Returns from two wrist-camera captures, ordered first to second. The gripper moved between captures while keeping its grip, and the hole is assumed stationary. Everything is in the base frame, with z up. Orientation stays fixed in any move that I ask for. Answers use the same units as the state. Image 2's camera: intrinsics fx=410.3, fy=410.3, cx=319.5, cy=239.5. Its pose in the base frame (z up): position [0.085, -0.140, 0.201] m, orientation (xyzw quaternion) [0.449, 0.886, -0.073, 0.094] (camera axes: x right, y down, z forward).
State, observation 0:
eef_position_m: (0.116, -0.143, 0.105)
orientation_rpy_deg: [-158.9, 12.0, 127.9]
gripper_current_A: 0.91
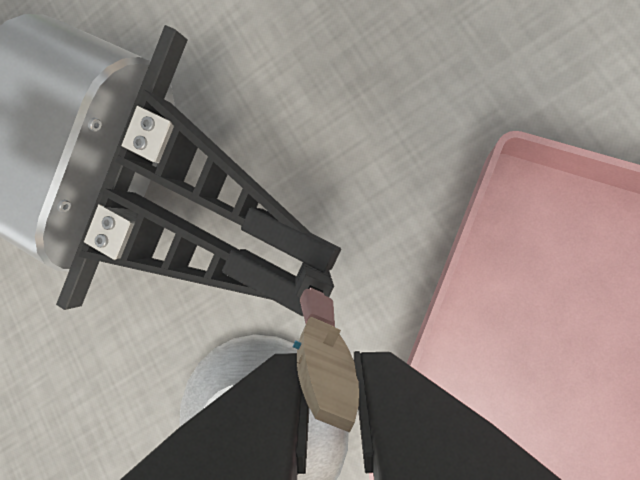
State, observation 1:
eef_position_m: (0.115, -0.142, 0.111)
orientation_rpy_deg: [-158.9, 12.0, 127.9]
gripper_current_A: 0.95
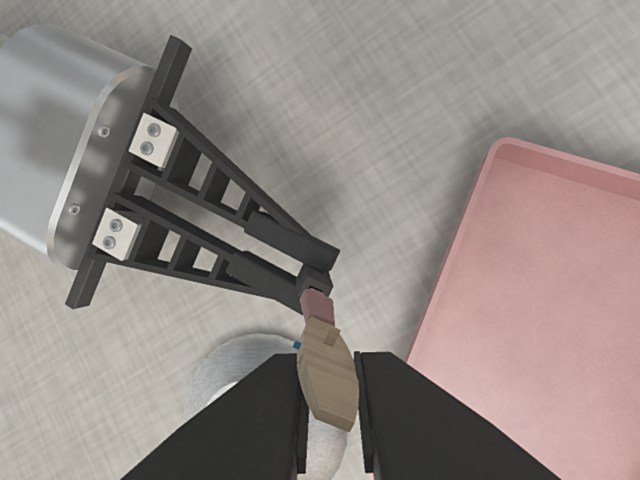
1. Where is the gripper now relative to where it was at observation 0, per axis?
(-0.001, 0.001, 0.006)

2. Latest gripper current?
0.95 A
